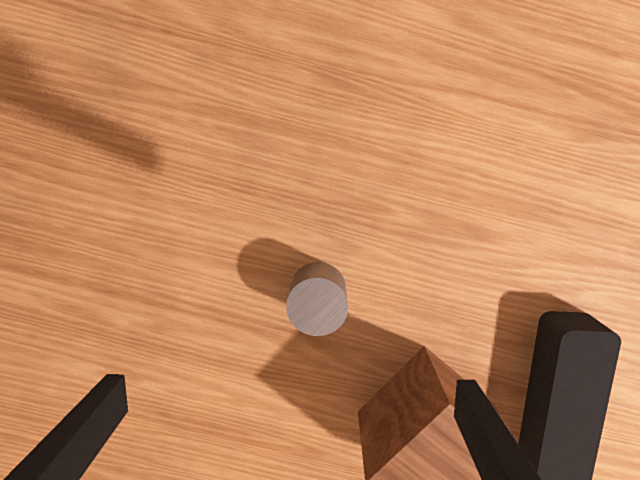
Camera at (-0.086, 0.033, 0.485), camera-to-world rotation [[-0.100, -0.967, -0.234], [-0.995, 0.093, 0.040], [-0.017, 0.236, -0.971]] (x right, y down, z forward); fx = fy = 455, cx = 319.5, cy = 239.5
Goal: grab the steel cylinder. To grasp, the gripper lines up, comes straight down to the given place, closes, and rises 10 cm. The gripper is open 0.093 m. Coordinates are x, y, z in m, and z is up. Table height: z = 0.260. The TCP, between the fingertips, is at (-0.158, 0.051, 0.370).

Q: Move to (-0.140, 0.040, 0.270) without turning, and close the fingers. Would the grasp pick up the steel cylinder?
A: No

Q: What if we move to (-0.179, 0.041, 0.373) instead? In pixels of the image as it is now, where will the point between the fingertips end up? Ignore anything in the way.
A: (333, 462)

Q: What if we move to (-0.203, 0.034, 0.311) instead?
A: (351, 406)
